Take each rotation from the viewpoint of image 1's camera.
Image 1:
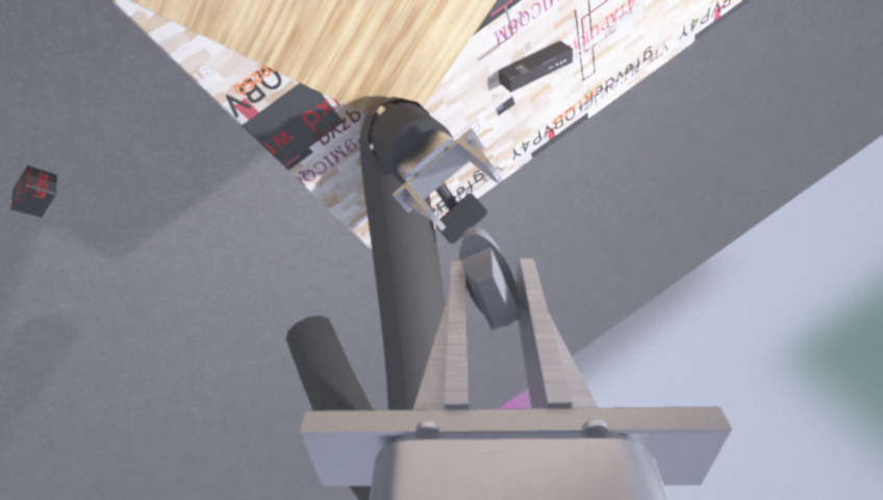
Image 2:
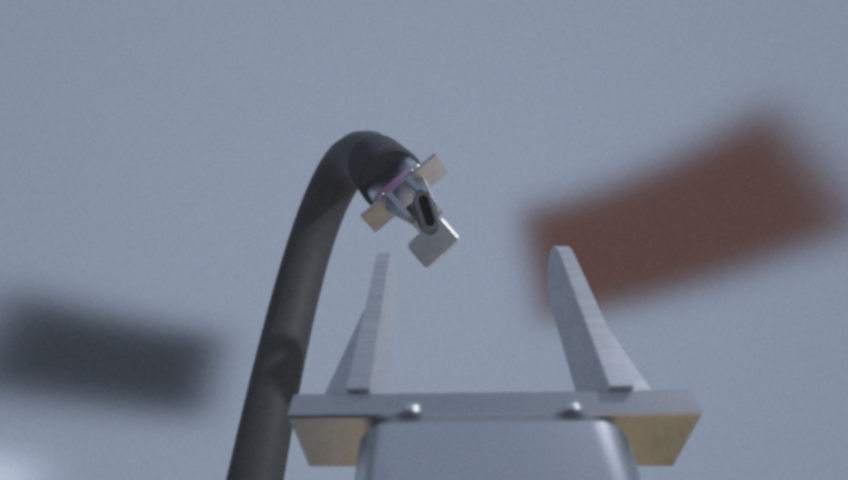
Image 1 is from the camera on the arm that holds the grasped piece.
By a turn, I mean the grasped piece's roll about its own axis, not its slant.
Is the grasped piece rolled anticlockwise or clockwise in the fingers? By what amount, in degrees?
Anticlockwise, 22.3°
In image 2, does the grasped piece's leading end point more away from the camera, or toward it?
Toward
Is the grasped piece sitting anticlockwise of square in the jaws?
Yes
